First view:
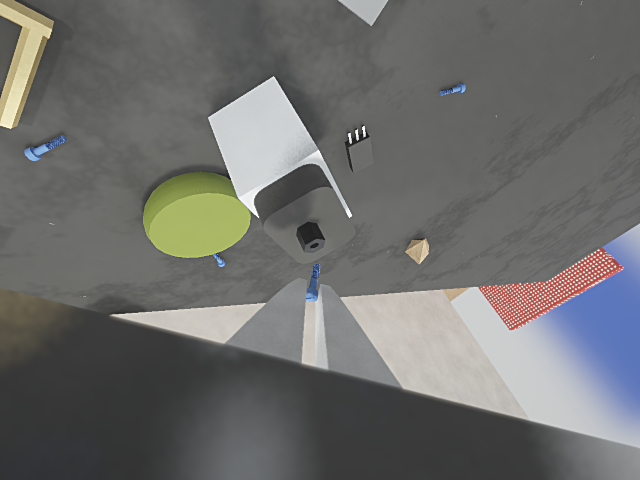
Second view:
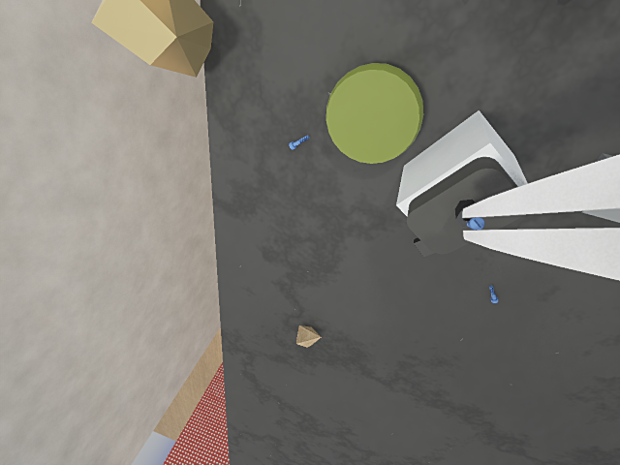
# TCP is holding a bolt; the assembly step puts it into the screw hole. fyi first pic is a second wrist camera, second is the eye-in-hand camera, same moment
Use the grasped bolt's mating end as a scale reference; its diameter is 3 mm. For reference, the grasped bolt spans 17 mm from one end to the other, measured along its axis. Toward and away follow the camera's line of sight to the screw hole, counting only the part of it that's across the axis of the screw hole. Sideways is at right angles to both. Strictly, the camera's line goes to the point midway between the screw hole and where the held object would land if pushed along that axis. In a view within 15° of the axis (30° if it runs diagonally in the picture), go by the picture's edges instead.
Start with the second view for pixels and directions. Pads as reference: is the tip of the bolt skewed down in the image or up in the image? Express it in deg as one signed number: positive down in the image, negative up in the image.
0
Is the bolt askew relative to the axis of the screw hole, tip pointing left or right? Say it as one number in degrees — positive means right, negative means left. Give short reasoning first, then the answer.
Tip at (470, 223)
10 mm back along its center line: (474, 223)
If it were straight, that would be at (471, 236)
The difference has a component of 4.0 px right
At about 2.51 px/mm, that's 4.0 / 2.51 = 1.6 mm
Its rear end leans asin(1.6 / 10) = 9° that way, so its tip points left
So: -9
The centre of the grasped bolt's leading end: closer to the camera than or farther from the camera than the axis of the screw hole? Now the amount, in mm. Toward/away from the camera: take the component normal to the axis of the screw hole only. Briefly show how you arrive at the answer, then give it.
The second view: tip at (470, 223), screw hole at (468, 218)
The first view: tip at (317, 265), screw hole at (314, 246)
Let g be the gap along the axis, d the offset away from the second view's camera, and s the offset to the right in the second view
s ≈ 0.5 mm
In the second view it looks 2.8 mm out along the axis: 0.54 g + 0.84 d = 2.8
In the first view it looks 7.9 mm out along the axis: 0.87 g + 0.17 d - 0.47 s = 7.9
Solving: g = 9.9 mm, d = -3.1 mm
So: Closer, 3.1 mm
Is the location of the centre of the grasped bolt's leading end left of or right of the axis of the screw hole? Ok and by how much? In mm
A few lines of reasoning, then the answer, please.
Tip at (470, 223), screw hole at (468, 218)
Gap along the axis ≈ 10.0 mm
Pushed straight in, it lands at (468, 212)
Its miss has a component of 1.2 px right
Scale that way ≈ 2.24 px/mm
Offset = 1.2 / 2.24 = 0.5 mm
So: Right, 0.5 mm
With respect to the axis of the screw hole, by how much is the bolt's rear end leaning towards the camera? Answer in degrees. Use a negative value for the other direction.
33
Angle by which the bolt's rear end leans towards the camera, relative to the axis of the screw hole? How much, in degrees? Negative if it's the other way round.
33
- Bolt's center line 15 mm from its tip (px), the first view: (311, 293)
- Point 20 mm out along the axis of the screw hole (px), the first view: (332, 283)
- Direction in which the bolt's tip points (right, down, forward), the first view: [0.15, -0.68, 0.72]
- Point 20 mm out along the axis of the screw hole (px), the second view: (471, 241)
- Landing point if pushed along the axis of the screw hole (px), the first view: (308, 247)
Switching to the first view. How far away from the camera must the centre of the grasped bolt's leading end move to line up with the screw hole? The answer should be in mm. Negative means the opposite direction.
1.5
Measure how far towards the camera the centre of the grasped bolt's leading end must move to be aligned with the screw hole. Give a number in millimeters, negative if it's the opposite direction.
-1.5
